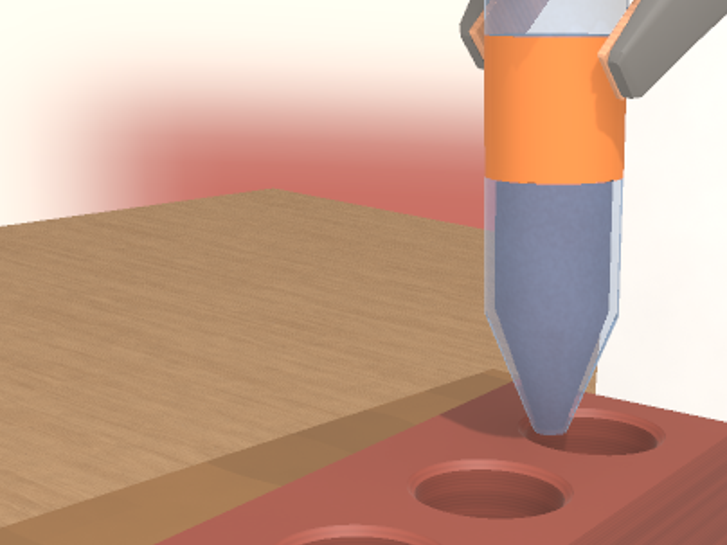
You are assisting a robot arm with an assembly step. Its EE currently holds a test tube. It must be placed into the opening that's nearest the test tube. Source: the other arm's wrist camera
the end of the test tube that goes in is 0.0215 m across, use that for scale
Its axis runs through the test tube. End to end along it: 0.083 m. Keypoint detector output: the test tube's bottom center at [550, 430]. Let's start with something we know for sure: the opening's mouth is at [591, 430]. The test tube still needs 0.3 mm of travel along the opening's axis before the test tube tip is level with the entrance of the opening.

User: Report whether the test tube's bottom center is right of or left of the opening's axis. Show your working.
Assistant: Bottom at [550, 430], opening at [591, 430]
Gap along the axis ≈ 0.3 mm
Pushed straight in, it lands at [550, 432]
Its miss has a component of 40.9 px left
Scale that way ≈ 6.0 px/mm
Offset = 40.9 / 6.0 = 6.8 mm
Answer: left
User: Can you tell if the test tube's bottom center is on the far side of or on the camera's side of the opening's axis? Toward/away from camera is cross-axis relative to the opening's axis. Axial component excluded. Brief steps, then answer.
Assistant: Bottom at [550, 430], opening at [591, 430]
Gap along the axis ≈ 0.3 mm
Pushed straight in, it lands at [550, 432]
Its miss has a component of 4.9 px towards the camera
Scale that way ≈ 1.88 px/mm
Offset = 4.9 / 1.88 = 2.6 mm
Answer: camera's side
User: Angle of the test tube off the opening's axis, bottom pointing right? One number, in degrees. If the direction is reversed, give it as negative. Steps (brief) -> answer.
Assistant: Bottom at [550, 430]
50 mm back along its center line: [555, 114]
If it were straight, that would be at [572, 116]
The difference has a component of 17.6 px left
At about 6.56 px/mm, that's 17.6 / 6.56 = 2.7 mm
Its tail end leans asin(2.7 / 50) = 3° that way, so its bottom points right
Answer: 3
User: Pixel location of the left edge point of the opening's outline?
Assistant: [524, 425]
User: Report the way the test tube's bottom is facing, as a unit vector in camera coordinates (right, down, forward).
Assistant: [0.00, 0.93, 0.38]
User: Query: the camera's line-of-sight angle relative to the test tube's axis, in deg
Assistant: 74°
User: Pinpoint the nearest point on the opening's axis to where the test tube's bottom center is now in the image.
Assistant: [591, 428]
